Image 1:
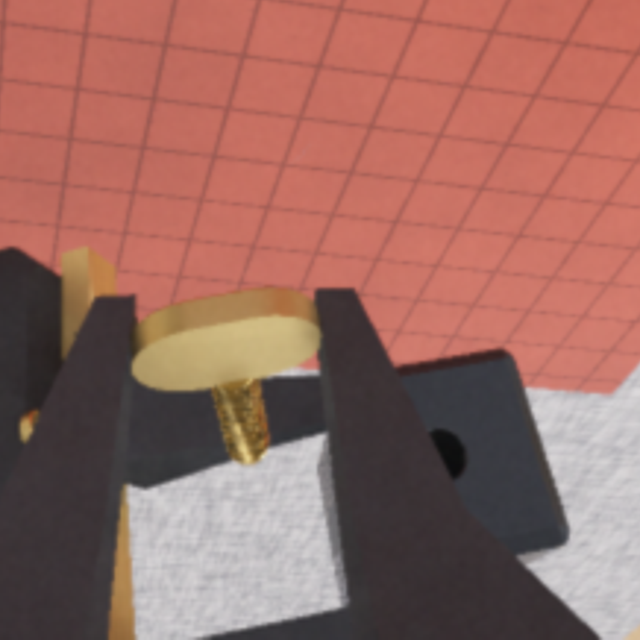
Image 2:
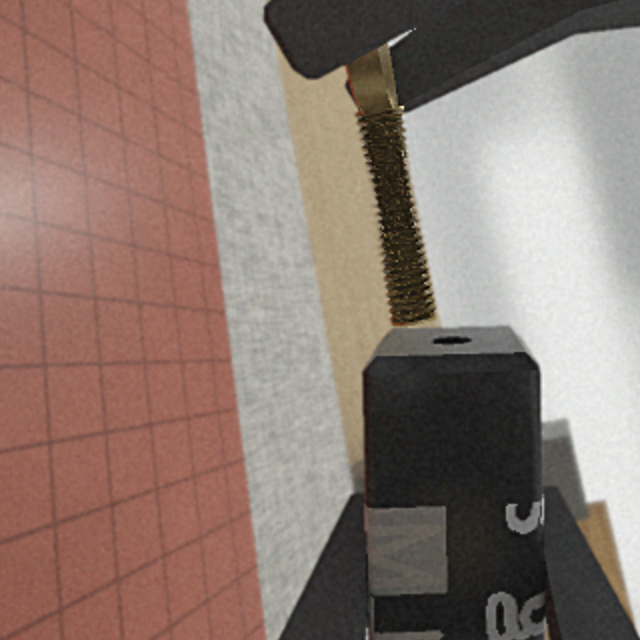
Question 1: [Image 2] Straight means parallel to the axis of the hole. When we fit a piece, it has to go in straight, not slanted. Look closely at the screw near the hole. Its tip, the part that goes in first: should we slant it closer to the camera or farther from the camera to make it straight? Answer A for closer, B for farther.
A
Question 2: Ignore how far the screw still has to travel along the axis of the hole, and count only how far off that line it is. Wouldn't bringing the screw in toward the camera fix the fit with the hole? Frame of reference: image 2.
No
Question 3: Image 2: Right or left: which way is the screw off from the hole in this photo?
It's off to the left.
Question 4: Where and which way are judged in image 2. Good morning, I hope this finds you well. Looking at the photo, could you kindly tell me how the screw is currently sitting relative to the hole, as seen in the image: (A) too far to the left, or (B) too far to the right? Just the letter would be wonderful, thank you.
A
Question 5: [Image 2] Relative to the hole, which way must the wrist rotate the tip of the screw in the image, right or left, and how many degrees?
Left, 8 degrees
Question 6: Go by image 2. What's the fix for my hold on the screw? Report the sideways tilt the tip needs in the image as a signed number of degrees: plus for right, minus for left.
-8°
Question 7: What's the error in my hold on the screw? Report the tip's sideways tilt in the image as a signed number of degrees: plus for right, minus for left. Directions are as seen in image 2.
8°
